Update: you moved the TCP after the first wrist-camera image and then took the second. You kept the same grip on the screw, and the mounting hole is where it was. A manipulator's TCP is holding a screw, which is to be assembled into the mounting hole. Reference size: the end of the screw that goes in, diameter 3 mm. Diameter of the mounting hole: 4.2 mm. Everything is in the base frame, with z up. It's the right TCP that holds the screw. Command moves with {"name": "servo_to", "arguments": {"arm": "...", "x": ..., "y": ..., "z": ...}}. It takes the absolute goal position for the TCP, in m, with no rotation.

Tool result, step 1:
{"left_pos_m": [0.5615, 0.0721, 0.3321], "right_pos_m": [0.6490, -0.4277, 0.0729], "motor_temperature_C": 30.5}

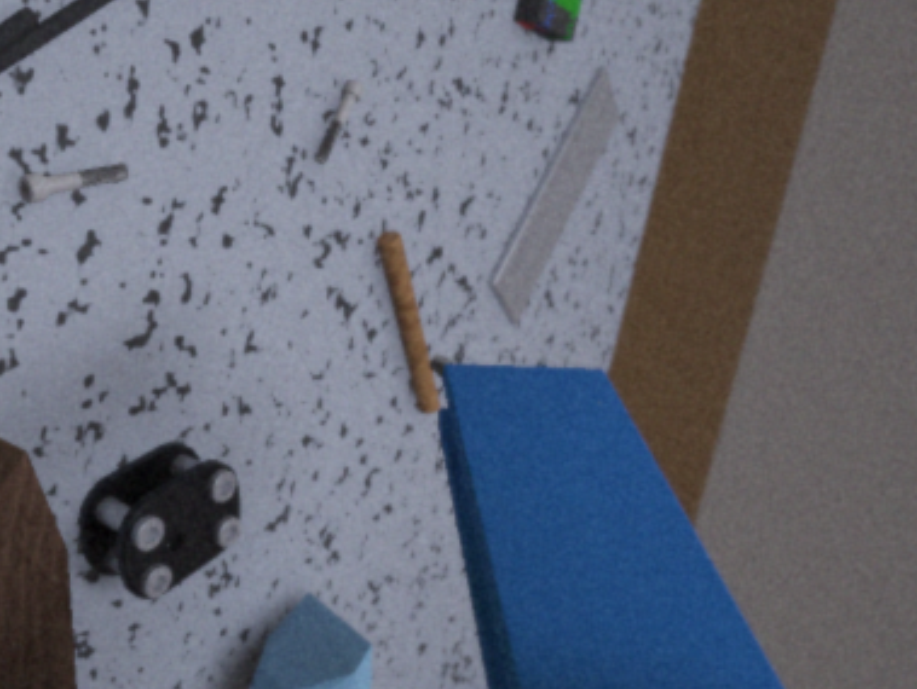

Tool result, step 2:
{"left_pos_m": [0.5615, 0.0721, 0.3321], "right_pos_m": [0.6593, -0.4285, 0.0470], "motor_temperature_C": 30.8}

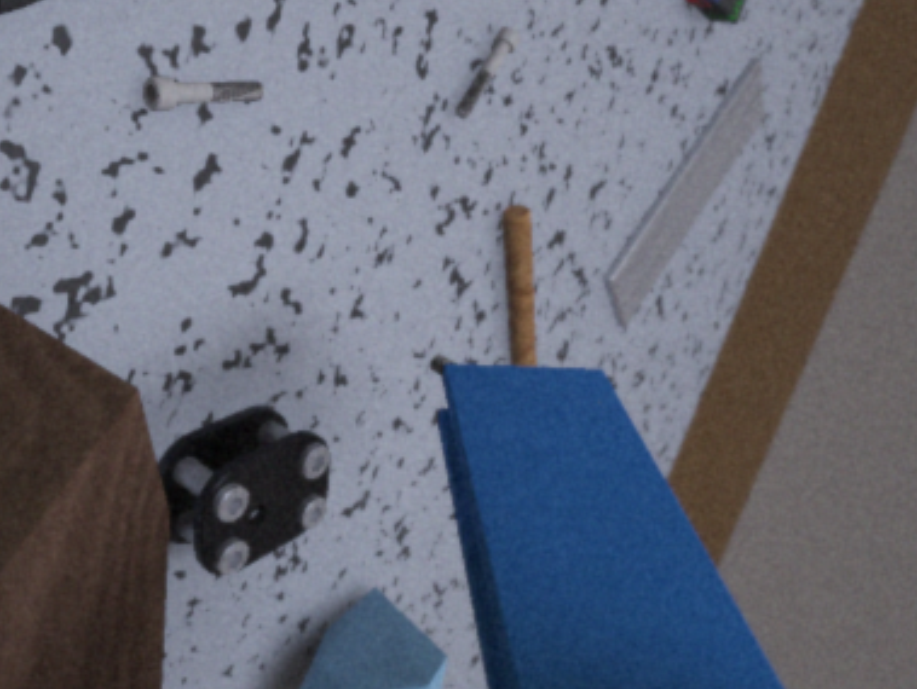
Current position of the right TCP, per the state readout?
[0.6593, -0.4285, 0.0470]
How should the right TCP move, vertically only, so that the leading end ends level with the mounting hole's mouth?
{"name": "servo_to", "arguments": {"arm": "right", "x": 0.6593, "y": -0.4285, "z": 0.0274}}
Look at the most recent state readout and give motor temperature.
30.8 C
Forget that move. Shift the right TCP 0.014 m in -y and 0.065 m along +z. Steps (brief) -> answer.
Now at [0.6593, -0.4285, 0.0470]
Move by [0.0000, -0.0140, 0.0650]
x: 0.6593 + 0.0000 = 0.6593
y: -0.4285 - 0.0140 = -0.4425
z: 0.0470 + 0.0650 = 0.1120
Answer: {"name": "servo_to", "arguments": {"arm": "right", "x": 0.6593, "y": -0.4425, "z": 0.1120}}
